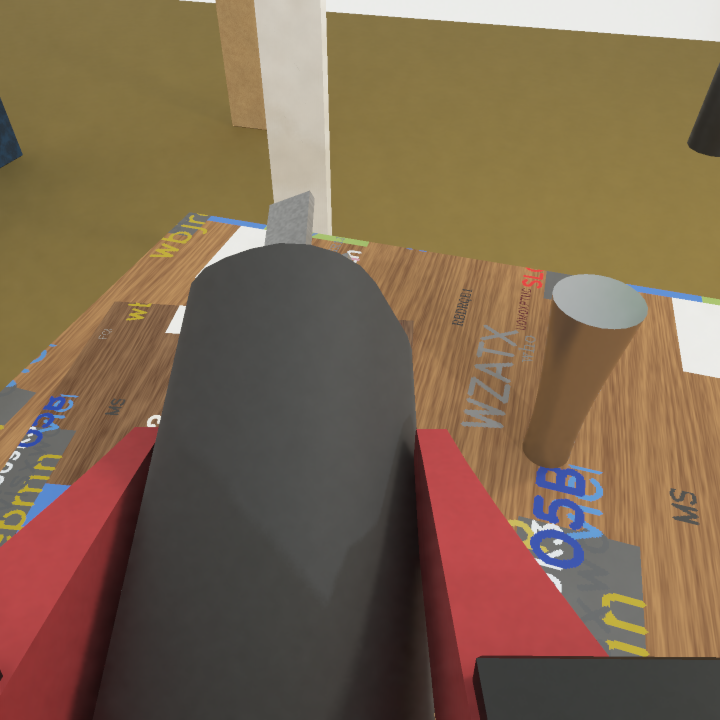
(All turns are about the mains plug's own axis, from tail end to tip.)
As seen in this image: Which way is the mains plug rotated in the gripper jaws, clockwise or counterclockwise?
counterclockwise
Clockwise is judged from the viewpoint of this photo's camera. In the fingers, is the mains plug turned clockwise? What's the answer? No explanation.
no
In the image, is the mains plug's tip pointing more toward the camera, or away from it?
away
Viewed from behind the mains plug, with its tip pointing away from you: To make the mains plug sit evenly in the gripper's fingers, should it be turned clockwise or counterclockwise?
clockwise
